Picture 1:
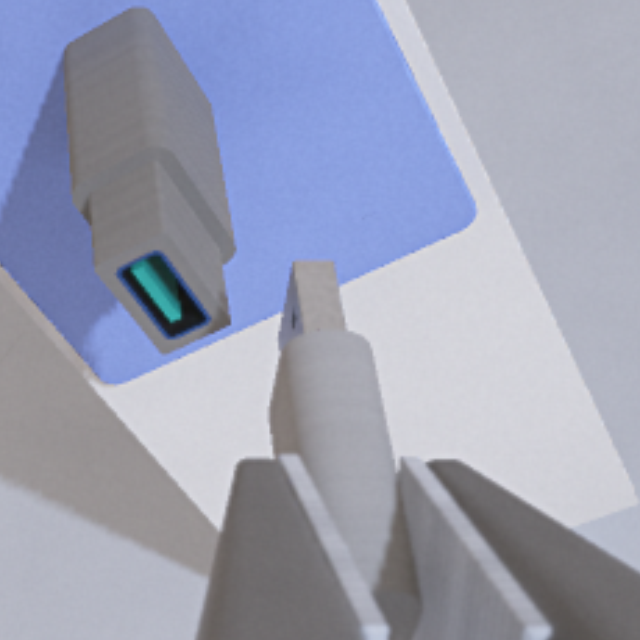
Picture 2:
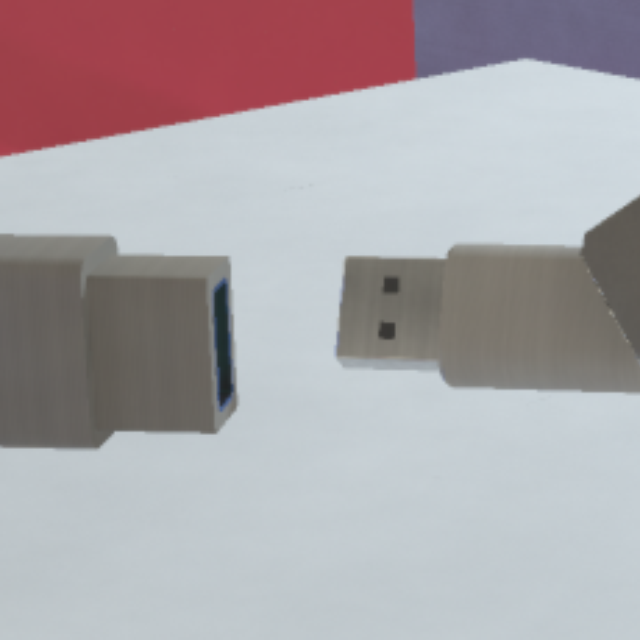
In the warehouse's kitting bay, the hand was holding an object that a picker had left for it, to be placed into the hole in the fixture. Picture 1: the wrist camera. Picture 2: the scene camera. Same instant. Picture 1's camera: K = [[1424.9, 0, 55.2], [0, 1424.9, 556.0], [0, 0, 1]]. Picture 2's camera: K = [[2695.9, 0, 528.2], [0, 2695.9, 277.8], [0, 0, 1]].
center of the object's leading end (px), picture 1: (304, 300)
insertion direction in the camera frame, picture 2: [-0.99, -0.02, 0.14]
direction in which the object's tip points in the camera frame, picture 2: [-0.98, -0.02, 0.17]
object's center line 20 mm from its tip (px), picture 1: (327, 438)
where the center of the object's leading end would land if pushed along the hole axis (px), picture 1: (292, 242)
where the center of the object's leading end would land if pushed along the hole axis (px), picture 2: (259, 310)
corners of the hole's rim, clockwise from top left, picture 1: (118, 271), (158, 252), (208, 320), (170, 338)
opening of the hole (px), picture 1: (164, 296)
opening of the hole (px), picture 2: (222, 344)
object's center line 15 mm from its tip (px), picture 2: (475, 315)
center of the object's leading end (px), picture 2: (343, 312)
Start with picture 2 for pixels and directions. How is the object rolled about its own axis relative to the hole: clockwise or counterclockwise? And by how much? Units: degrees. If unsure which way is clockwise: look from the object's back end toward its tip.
33 deg clockwise
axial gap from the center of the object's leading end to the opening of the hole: 1.0 cm
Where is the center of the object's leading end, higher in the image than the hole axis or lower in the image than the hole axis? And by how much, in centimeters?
0.4 cm higher
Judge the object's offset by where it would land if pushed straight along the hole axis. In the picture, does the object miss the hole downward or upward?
It misses upward in the picture.
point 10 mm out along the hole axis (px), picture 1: (171, 356)
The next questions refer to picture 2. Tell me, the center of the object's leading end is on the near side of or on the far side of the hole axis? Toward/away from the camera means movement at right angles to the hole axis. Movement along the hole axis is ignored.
far side
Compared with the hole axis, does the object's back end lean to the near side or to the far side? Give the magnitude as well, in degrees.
2 deg to the near side
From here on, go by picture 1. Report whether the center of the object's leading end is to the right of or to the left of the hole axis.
right
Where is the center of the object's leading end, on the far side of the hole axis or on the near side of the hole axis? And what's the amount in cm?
0.5 cm to the near side
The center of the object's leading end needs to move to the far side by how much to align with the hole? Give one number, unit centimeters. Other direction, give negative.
0.5
